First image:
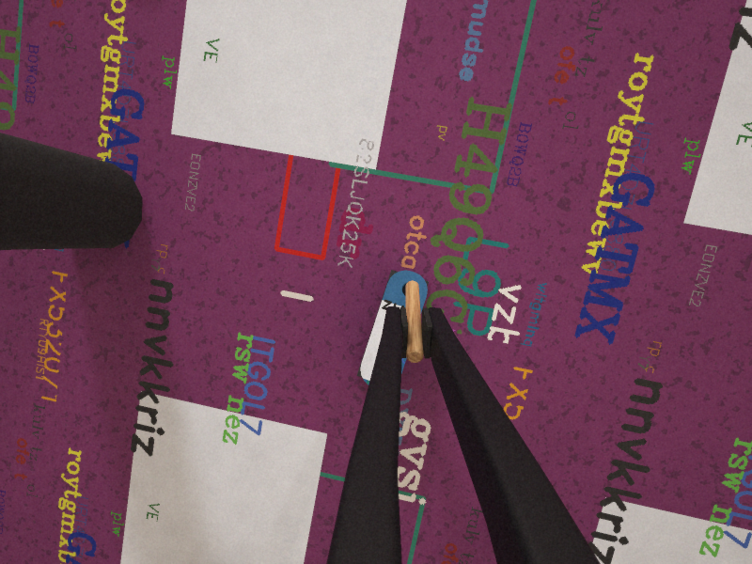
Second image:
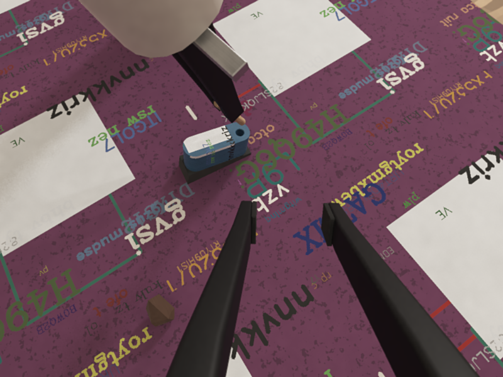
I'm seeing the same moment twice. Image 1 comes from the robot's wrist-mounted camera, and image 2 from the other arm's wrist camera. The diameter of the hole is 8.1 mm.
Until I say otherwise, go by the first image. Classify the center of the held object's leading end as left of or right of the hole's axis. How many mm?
0 mm
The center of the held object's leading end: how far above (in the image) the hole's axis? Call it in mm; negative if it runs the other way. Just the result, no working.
1
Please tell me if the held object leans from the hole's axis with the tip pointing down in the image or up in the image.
up
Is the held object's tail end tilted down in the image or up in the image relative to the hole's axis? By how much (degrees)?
down, 34 degrees
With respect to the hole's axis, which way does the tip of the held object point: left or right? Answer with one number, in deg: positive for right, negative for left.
3
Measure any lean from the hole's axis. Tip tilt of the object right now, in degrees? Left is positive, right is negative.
-3°
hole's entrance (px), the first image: (409,289)
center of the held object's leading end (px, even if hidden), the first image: (412,285)
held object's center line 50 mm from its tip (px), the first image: (414,346)
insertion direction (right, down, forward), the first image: [0.04, 0.08, 1.00]
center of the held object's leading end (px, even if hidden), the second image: (242,122)
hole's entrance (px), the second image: (239,132)
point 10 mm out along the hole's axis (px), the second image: (241,126)
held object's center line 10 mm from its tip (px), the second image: (238,119)
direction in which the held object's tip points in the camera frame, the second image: [0.30, 0.07, 0.95]
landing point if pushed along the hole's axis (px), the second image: (240,132)
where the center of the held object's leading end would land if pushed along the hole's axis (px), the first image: (410,288)
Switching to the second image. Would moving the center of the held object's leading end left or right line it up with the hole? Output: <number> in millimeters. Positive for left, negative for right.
1
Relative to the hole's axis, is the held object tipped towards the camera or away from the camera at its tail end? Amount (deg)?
towards, 26 degrees
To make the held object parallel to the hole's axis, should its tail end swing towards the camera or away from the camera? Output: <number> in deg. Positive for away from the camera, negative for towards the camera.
26
